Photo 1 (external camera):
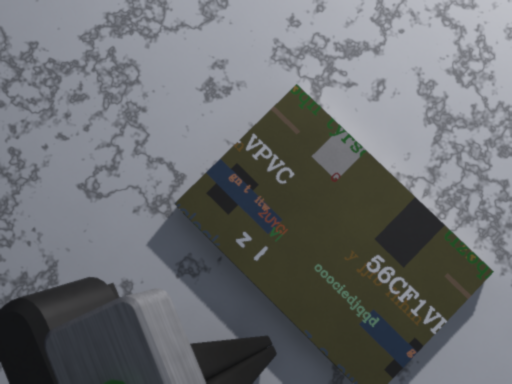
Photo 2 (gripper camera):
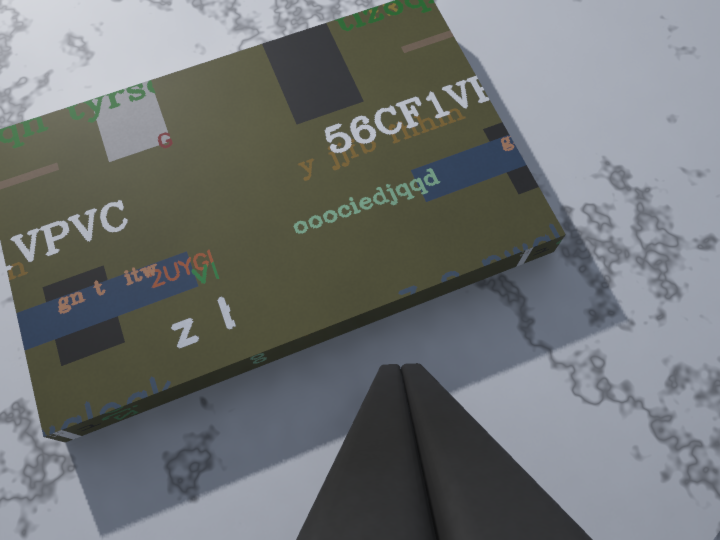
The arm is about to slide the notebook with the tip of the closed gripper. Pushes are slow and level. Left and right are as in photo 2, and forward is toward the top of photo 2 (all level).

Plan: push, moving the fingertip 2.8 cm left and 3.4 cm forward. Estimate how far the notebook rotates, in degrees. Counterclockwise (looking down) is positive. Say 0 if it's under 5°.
0
